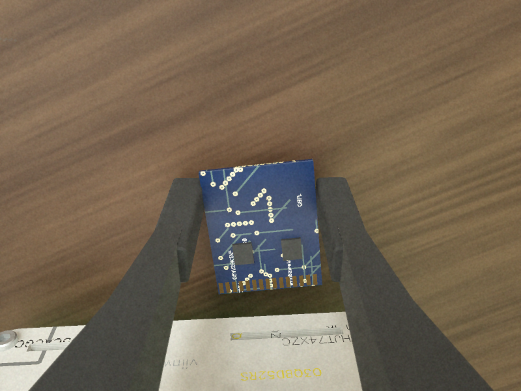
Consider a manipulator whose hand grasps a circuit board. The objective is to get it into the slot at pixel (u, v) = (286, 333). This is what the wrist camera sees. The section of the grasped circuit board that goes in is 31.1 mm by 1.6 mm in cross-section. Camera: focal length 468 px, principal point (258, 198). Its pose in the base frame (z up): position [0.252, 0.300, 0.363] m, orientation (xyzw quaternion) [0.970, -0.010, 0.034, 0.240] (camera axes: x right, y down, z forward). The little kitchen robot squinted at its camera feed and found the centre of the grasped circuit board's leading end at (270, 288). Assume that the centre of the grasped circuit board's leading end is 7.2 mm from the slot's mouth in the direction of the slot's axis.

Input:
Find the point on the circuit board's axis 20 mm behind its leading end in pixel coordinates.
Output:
(263, 228)
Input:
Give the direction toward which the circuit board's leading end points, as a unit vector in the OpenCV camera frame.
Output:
[0.11, 0.93, 0.36]
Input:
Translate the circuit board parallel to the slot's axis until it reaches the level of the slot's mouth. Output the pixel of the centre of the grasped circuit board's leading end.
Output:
(270, 307)
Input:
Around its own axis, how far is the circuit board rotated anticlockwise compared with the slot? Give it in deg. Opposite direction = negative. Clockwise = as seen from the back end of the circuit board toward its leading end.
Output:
-4
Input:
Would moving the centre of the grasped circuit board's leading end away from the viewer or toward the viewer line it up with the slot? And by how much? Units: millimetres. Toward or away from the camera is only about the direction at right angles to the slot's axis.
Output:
Toward, 11.0 mm
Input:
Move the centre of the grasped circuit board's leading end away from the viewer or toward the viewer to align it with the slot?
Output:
Toward
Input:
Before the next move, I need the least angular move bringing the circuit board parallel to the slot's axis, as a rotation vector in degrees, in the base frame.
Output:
[7, 0, -6]
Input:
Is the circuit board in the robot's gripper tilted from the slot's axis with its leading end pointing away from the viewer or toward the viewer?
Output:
Toward
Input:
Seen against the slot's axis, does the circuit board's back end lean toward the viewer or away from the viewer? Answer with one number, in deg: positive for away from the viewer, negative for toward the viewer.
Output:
6
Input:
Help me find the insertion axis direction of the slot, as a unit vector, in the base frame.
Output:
[0.00, -1.00, 0.00]
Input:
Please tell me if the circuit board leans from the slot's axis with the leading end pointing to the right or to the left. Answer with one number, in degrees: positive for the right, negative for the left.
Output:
6
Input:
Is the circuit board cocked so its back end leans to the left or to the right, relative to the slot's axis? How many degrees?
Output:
Left, 6°
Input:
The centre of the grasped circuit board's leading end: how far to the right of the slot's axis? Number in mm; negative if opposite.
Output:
-5.1
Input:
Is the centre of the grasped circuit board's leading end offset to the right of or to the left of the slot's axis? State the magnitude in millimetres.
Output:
Left, 5.1 mm
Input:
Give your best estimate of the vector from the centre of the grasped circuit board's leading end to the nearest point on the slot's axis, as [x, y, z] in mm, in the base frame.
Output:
[3.8, 0.0, 11.5]
